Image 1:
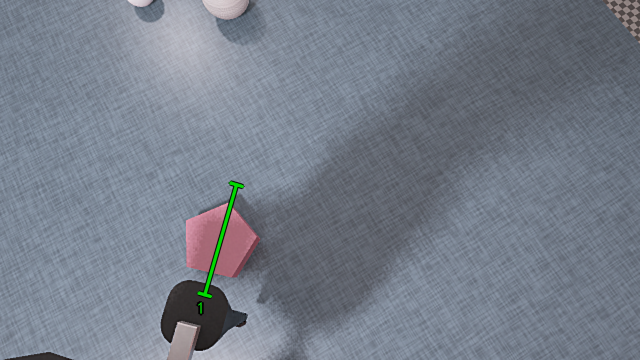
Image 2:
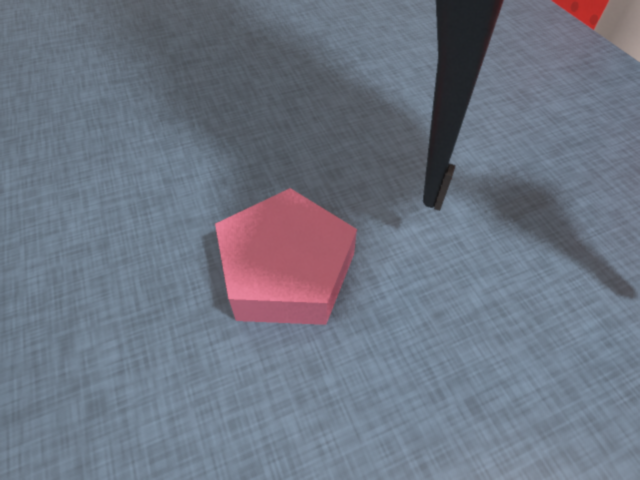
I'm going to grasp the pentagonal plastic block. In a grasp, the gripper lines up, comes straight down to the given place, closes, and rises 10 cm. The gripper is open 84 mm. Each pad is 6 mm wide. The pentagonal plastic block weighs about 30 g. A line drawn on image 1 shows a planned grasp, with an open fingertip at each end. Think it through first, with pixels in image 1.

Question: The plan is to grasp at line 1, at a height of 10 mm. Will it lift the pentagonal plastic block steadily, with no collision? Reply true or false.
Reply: Open fingertips: (204, 294) and (236, 184)
Way in: clear.
The fingers overlap it by 8 mm from their tips.
Width at the pads: 51 mm
Once gripped, the pads press on it head-on.
Weight: about 30 g
Center of mass: (220, 241), 3 mm horizontally from the middle of where it's gripped
The pads can hold that.
Answer: true
